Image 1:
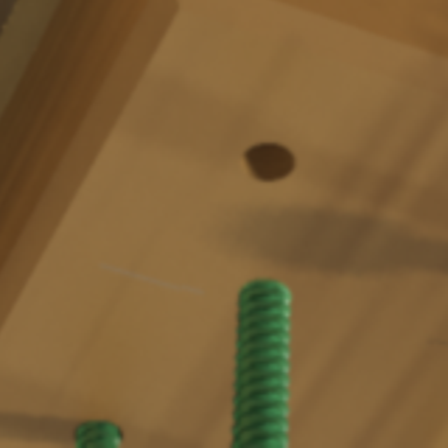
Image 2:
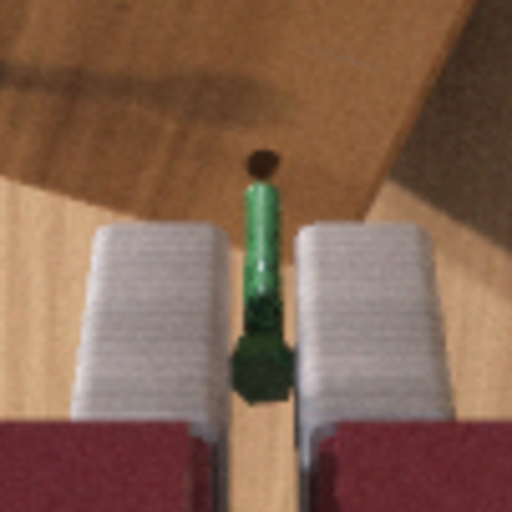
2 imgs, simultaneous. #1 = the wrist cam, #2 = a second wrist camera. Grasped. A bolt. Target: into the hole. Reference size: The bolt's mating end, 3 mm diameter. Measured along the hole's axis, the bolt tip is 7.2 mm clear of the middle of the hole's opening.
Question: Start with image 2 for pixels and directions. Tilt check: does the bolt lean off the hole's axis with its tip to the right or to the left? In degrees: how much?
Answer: 0°
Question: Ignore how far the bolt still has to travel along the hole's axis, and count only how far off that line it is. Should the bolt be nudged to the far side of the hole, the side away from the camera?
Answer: Yes
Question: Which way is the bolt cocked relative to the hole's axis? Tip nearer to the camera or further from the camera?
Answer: further
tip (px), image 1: [264, 293]
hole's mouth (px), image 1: [268, 162]
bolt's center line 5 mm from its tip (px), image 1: [261, 384]
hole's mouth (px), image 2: [263, 164]
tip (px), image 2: [263, 196]
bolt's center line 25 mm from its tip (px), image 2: [263, 379]
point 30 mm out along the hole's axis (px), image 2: [260, 388]
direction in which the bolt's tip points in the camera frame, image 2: [0.00, -0.60, 0.80]
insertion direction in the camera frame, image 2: [0.01, -0.63, 0.78]
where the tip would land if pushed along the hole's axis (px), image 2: [264, 149]
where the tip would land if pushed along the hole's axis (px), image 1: [266, 181]
